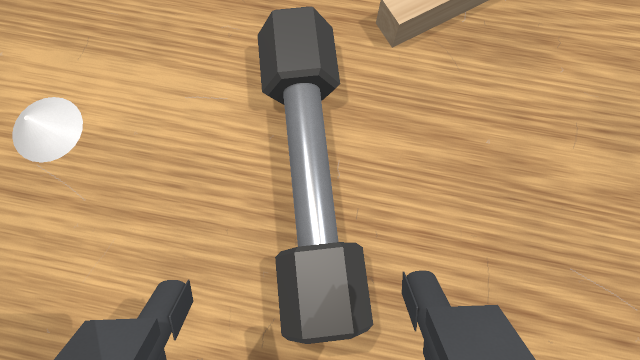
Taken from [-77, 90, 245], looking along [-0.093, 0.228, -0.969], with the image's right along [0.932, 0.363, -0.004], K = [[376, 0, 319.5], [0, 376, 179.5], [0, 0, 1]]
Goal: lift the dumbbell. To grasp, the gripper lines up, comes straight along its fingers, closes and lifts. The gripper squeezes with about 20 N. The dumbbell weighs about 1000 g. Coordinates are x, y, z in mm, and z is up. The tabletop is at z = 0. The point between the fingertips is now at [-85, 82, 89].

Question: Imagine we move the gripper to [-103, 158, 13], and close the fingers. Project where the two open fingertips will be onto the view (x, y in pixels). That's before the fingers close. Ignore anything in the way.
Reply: [257, 161] and [387, 157]

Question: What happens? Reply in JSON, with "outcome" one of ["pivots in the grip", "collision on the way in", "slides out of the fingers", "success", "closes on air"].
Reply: {"outcome": "success"}

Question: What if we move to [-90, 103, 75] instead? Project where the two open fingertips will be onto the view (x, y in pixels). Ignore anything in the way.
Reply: [212, 239] and [398, 232]

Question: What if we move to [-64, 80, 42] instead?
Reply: [257, 307] and [420, 301]
